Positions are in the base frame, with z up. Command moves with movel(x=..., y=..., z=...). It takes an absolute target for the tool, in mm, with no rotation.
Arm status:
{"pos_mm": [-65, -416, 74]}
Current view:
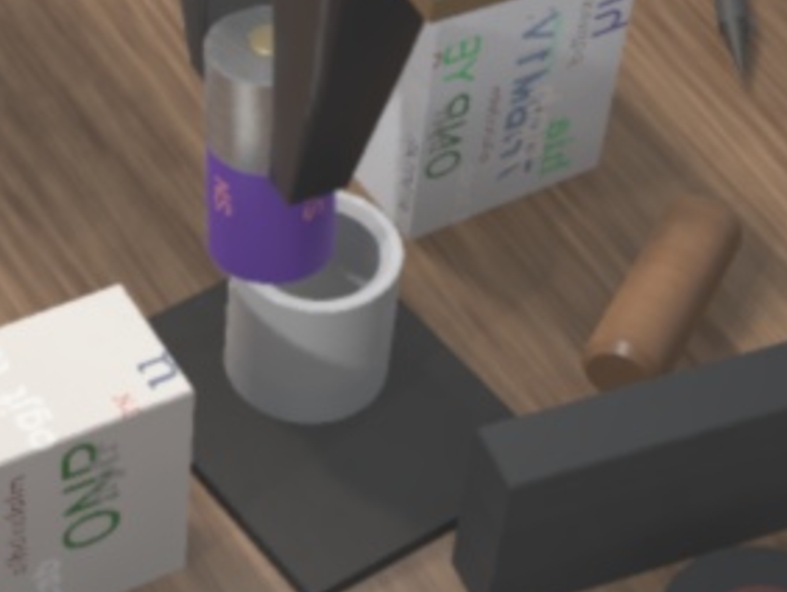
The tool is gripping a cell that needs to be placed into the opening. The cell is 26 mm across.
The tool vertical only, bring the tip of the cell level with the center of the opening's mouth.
movel(x=-65, y=-416, z=70)
